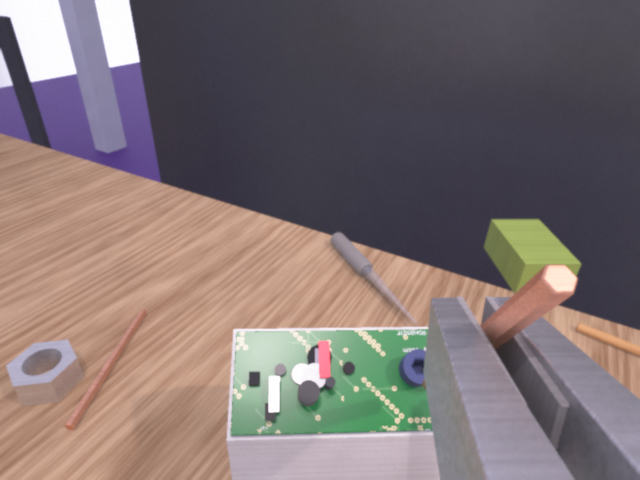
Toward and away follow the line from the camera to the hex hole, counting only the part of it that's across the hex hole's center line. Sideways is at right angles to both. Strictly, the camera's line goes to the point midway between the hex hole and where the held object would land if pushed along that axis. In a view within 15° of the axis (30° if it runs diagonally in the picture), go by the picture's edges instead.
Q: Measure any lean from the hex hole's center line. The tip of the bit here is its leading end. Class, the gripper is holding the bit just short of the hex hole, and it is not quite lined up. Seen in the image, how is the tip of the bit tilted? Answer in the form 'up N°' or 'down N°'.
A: down 3°
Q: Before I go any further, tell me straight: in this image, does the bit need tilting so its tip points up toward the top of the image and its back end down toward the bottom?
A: Yes
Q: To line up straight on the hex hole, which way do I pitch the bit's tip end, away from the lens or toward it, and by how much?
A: Toward the lens, 2°
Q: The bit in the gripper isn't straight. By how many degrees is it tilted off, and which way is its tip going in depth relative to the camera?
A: 2°, tip away from the camera
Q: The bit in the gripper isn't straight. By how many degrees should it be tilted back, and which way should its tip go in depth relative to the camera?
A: 2°, tip toward the camera
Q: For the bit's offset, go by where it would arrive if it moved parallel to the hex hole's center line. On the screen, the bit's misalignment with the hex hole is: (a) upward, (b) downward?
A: (b) downward
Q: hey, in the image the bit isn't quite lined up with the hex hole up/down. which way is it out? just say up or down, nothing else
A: down
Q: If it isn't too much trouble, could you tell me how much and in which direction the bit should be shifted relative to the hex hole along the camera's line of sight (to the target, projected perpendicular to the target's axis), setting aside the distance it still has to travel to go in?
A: 4 mm away from the camera
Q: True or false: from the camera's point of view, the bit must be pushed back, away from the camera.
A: True
